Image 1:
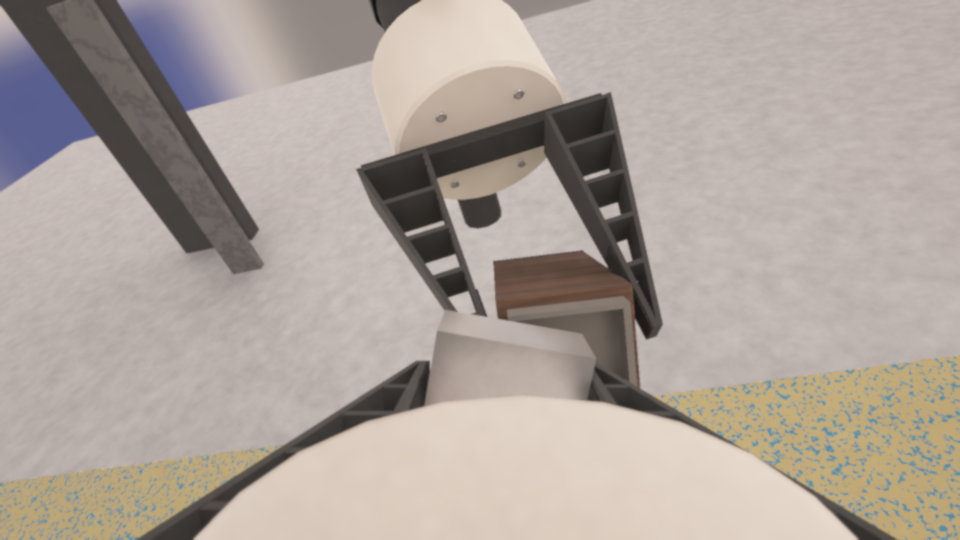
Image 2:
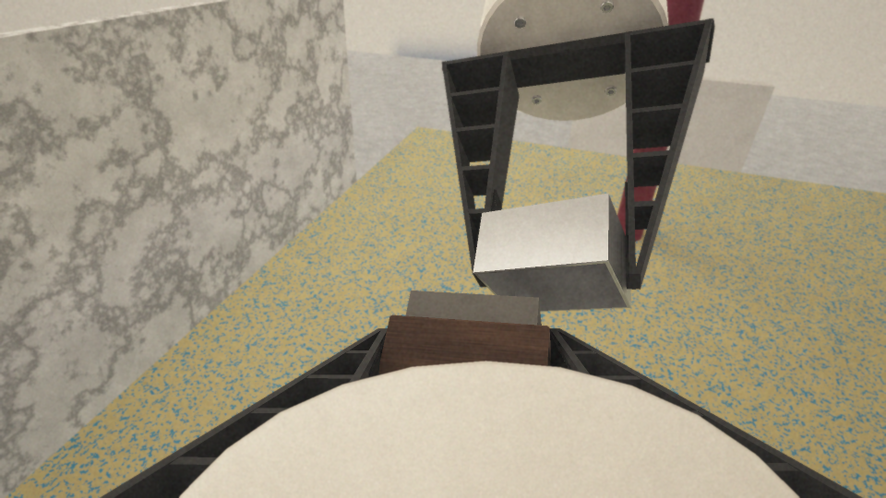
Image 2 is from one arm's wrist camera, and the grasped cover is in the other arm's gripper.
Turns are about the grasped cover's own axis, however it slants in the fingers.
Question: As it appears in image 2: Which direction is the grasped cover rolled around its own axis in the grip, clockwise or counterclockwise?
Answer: counterclockwise
